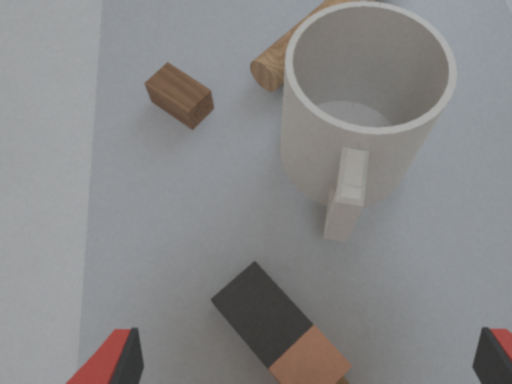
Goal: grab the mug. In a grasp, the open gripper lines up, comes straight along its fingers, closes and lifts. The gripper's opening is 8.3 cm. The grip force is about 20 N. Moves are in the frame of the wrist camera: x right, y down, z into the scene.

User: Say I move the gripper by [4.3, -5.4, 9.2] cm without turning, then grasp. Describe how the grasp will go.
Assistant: It's held firmly, and lifts cleanly.
